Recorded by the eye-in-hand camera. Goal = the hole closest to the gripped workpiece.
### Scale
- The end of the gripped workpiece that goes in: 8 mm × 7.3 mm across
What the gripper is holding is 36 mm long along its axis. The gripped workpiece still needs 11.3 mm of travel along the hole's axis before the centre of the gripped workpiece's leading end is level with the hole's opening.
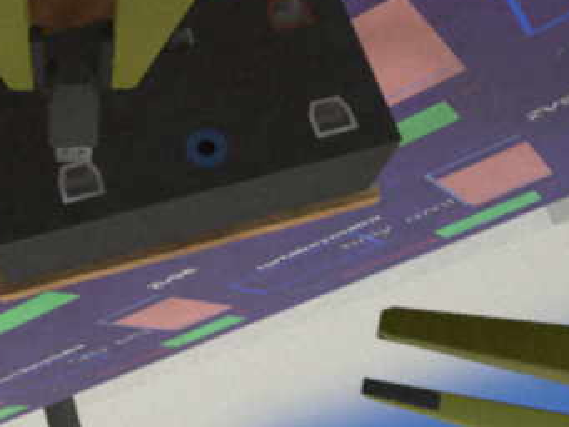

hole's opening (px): (79, 180)
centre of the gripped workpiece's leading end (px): (73, 147)
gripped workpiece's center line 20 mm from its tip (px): (72, 106)
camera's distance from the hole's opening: 21.9 cm
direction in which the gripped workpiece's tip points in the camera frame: [0.00, 0.36, 0.93]
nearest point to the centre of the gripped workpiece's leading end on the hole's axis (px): (77, 161)
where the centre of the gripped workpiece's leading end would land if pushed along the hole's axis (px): (75, 167)

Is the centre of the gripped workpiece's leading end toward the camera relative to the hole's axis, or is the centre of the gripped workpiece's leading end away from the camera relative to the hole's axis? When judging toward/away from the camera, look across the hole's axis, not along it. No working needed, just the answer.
away

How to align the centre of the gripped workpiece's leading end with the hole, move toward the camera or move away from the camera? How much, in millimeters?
toward, 3.6 mm

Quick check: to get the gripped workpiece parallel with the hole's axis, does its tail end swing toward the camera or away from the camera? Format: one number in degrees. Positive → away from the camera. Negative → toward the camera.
-1

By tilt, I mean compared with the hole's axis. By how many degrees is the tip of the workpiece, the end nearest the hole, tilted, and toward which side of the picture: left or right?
2° to the left

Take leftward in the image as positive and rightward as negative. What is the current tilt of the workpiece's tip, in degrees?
2°

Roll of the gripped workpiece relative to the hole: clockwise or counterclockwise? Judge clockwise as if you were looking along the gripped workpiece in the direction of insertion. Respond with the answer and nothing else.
clockwise

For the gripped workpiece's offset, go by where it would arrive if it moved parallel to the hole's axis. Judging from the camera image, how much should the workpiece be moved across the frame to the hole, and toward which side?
0.7 mm toward the right

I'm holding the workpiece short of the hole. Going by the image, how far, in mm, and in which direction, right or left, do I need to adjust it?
0.7 mm, right
